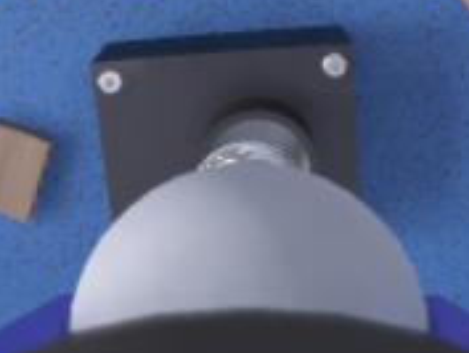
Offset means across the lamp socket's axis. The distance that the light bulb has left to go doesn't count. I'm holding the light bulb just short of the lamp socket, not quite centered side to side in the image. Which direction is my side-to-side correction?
Rightward.
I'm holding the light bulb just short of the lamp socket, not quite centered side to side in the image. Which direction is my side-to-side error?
Leftward.
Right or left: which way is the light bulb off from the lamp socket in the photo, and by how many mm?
Left, 2.2 mm
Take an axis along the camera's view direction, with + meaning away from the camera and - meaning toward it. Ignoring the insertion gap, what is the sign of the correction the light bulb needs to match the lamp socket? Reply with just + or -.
+
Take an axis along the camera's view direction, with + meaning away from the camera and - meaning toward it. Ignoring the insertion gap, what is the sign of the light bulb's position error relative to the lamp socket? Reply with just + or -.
-
